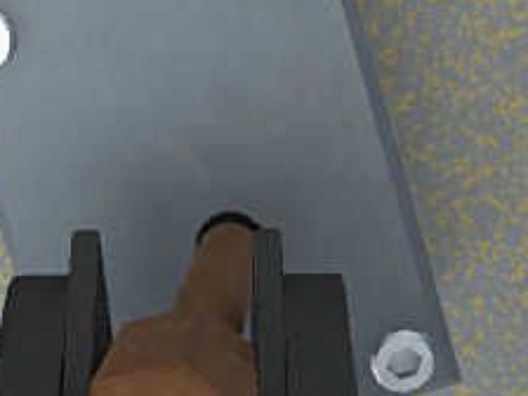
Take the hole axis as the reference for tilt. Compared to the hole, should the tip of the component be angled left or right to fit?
Left.
